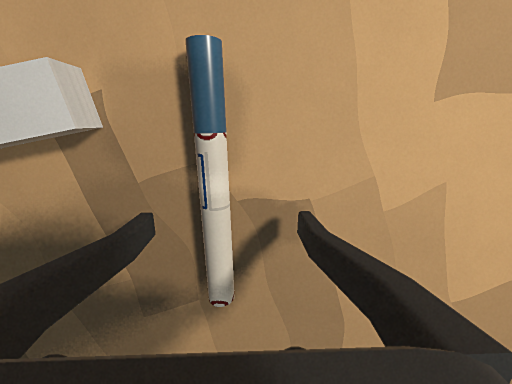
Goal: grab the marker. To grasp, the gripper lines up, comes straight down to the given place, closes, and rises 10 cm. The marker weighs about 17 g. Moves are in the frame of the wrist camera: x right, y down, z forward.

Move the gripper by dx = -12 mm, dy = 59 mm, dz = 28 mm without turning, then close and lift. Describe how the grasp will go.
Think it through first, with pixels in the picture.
Open fingertips: (155, 311) and (271, 308)
Their height above the table: 9 mm
Way in: clear.
Between the pads: nothing. They close 3 mm to the side of it.
Answer: The fingers miss it, and close on air.
